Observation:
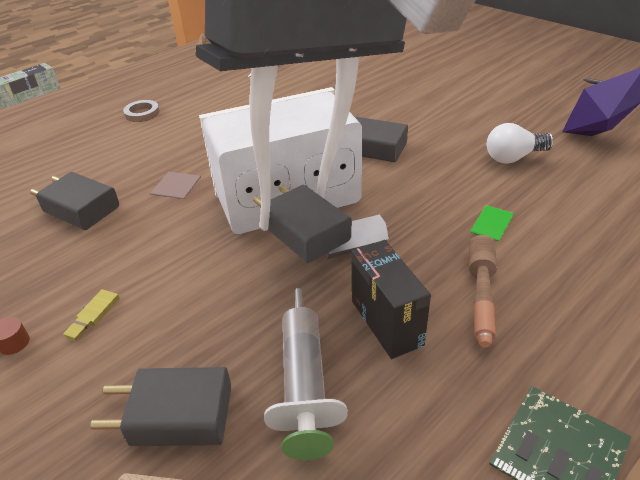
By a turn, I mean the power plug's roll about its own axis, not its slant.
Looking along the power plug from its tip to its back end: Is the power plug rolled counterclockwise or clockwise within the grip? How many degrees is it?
clockwise, 11°
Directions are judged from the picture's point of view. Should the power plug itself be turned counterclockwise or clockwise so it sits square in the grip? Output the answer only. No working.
clockwise
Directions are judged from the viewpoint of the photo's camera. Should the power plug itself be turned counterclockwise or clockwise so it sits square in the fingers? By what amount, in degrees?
clockwise, 11°
